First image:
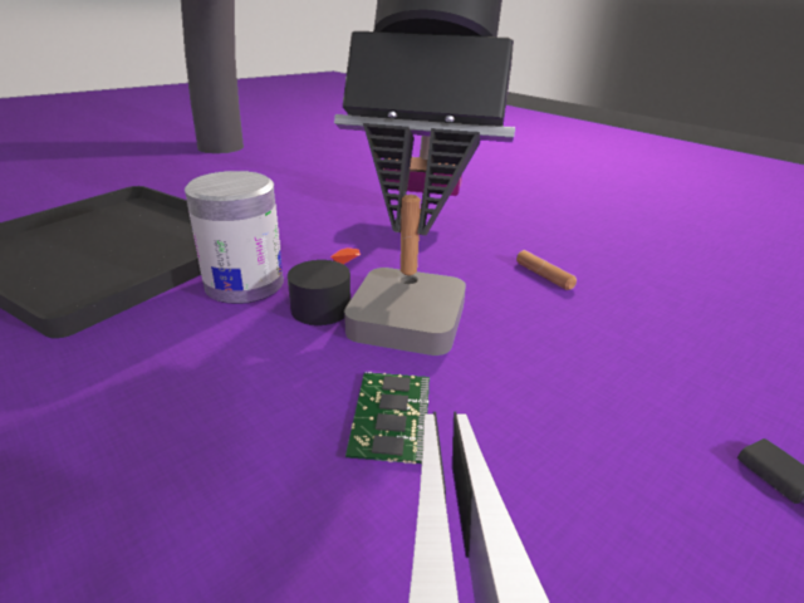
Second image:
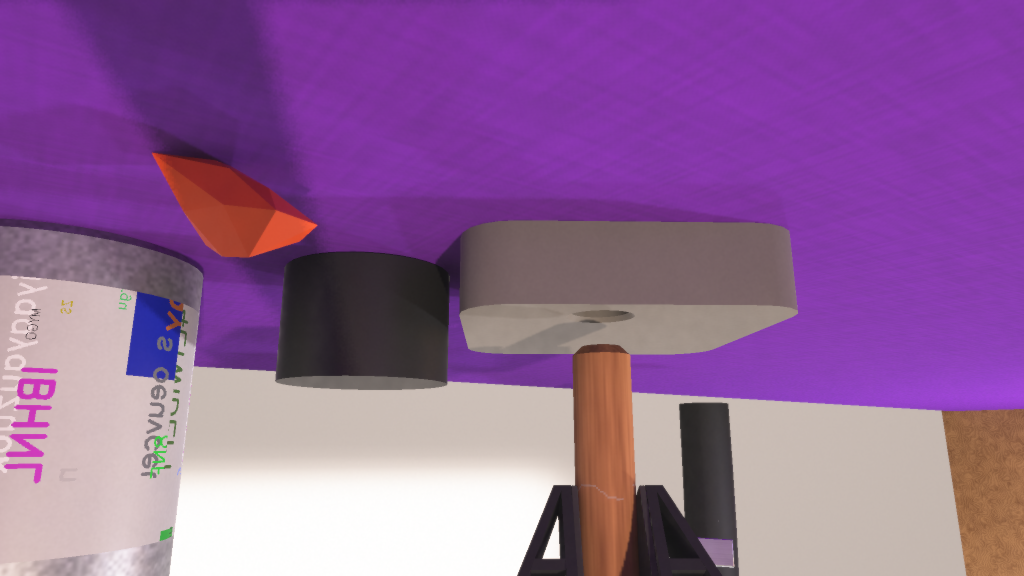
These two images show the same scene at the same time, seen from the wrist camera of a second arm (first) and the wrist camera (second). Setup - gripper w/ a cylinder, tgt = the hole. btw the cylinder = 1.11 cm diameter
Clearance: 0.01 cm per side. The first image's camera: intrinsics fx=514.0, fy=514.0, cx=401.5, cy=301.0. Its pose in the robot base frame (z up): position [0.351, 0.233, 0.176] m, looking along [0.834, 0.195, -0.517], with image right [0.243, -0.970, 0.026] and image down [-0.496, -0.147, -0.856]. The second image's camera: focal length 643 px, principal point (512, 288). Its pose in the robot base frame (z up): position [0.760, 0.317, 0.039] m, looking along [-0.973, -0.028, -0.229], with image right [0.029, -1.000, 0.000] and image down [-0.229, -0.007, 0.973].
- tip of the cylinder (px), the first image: (408, 272)
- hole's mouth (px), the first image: (408, 279)
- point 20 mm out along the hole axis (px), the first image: (409, 251)
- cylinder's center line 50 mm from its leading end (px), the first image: (411, 198)
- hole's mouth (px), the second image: (600, 316)
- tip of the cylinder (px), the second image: (600, 346)
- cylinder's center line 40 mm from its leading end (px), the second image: (607, 568)
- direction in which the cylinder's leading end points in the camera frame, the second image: [0.00, -0.97, 0.23]
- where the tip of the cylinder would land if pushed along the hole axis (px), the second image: (599, 318)
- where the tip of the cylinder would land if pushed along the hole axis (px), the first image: (408, 280)
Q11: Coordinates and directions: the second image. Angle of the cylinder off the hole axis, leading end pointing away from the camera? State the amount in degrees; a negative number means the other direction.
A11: 0.0
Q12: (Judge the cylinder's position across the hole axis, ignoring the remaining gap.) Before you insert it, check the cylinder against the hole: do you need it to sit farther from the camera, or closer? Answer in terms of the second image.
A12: Closer
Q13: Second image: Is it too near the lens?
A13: No
